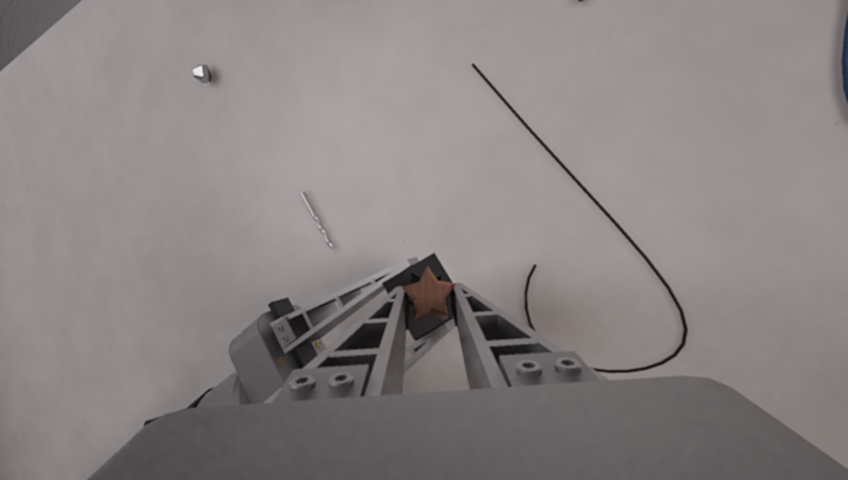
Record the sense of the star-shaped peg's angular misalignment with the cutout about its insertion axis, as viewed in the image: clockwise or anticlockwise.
clockwise

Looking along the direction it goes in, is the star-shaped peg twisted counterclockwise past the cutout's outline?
No.

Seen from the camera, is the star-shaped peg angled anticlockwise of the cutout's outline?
No

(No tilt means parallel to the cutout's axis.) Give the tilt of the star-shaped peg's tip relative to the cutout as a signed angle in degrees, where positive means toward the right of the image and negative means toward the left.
+2°

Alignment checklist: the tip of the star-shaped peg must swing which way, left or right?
left

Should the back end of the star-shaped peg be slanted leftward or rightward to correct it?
It should be slanted rightward.

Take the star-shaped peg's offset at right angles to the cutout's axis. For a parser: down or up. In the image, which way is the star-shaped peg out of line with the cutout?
down

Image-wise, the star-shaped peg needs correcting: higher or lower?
Higher

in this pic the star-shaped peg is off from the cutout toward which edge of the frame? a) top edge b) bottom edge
b

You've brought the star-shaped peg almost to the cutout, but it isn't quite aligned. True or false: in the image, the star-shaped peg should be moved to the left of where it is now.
True

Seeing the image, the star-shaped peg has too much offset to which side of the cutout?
The right
